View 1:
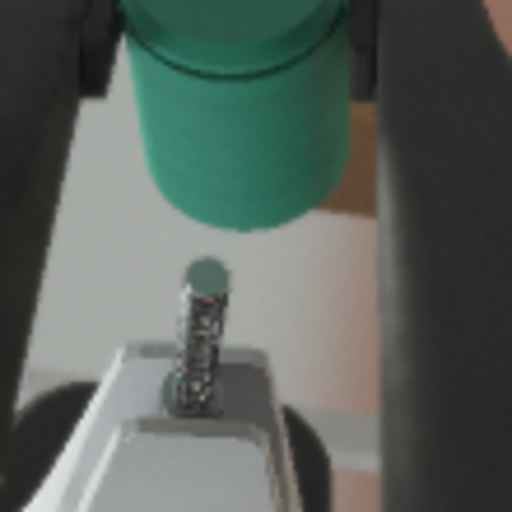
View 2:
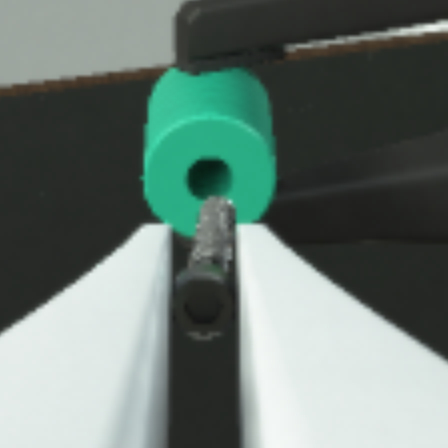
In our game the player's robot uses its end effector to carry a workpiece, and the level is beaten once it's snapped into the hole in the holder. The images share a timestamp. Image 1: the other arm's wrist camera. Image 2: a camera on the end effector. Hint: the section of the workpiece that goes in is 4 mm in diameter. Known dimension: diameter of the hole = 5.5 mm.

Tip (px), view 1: (208, 277)
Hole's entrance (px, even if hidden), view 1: (246, 142)
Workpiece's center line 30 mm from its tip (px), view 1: (192, 395)
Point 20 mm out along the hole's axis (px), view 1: (256, 259)
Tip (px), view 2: (218, 214)
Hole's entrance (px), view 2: (209, 179)
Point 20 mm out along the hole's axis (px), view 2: (210, 244)
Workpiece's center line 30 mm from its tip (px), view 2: (204, 297)
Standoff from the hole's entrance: 22 mm
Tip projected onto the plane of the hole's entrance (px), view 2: (216, 145)
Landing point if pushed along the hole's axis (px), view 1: (191, 150)
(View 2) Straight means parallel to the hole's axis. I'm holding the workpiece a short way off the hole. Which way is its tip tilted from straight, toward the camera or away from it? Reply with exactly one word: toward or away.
away
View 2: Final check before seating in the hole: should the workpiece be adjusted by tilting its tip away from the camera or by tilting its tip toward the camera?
It should be adjusted by tilting its tip 6° toward the camera.
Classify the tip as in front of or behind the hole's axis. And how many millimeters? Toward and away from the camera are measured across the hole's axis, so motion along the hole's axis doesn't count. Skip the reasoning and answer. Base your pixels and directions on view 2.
In front, 4 mm
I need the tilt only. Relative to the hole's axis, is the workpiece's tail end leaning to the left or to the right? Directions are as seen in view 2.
Left
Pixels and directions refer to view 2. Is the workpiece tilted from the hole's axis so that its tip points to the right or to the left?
Right
